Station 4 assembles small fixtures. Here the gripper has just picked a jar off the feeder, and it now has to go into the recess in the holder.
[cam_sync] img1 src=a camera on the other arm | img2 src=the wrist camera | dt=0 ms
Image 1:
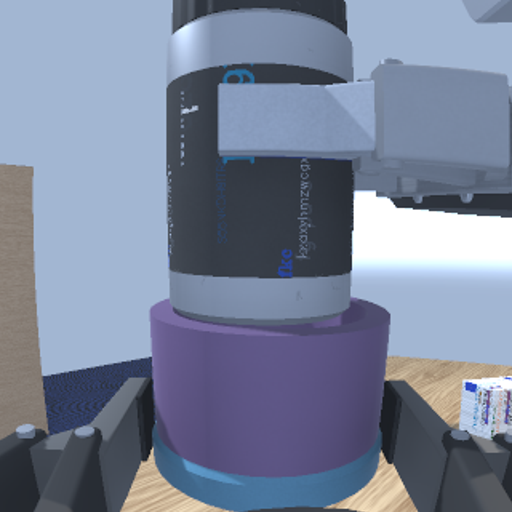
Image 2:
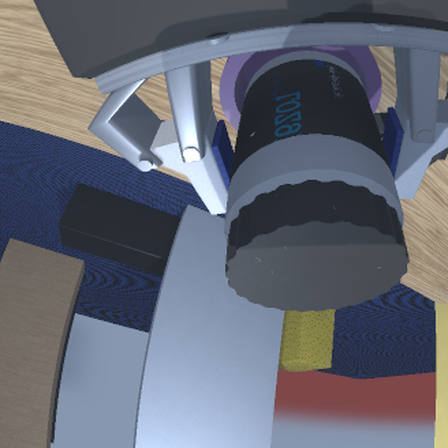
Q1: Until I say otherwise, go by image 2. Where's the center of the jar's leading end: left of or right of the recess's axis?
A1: right
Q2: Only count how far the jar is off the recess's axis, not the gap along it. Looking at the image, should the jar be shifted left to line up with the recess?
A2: Yes
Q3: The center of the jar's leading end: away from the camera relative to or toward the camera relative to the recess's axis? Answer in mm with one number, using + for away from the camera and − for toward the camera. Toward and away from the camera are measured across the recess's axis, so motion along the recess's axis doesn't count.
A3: 3.1
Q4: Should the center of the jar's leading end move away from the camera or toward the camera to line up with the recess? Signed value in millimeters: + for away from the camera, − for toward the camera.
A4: -3.1
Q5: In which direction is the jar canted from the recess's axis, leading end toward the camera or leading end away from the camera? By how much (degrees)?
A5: 0.0 degrees
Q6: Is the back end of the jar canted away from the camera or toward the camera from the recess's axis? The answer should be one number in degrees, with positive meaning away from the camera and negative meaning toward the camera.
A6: 0.0
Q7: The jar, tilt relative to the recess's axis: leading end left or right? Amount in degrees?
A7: 0.0 degrees
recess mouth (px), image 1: [270, 306]
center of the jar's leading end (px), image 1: [259, 306]
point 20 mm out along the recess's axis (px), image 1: [271, 237]
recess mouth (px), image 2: [300, 94]
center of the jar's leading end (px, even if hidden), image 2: [304, 99]
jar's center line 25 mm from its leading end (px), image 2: [307, 130]
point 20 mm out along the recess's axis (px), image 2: [301, 117]
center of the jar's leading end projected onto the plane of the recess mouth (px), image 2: [304, 99]
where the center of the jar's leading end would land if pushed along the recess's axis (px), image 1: [259, 307]
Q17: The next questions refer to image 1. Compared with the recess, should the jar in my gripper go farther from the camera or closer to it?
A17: It should go farther from the camera.
